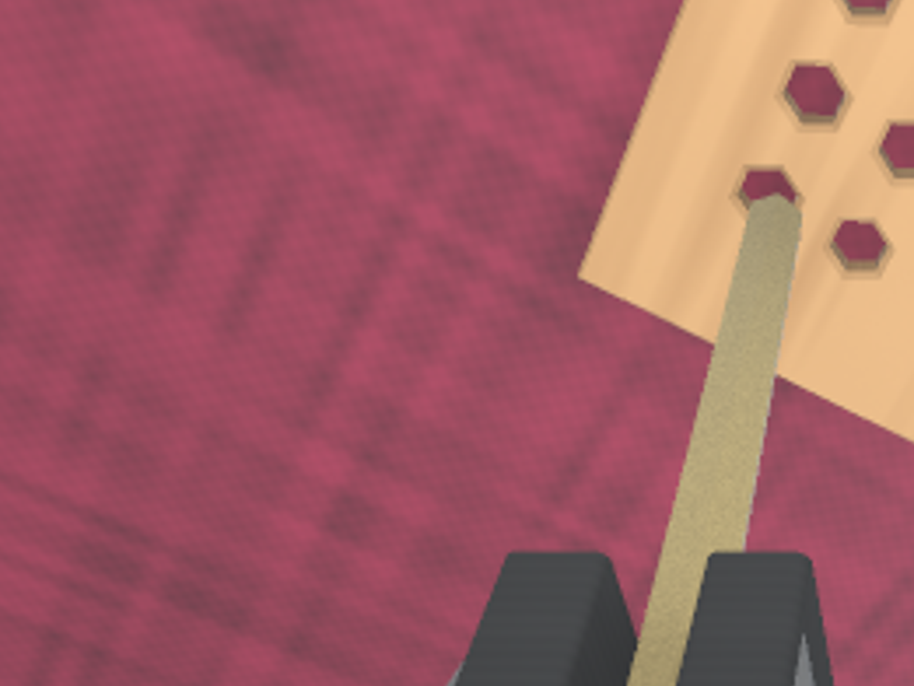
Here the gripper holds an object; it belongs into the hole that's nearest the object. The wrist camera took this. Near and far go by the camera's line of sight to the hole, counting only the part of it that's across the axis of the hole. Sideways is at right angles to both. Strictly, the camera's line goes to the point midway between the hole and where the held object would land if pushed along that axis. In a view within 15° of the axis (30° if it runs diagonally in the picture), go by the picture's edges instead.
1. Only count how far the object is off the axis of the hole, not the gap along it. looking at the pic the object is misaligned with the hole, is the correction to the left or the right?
to the left

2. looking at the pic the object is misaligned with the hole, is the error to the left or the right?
to the right

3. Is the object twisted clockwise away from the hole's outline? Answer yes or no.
No
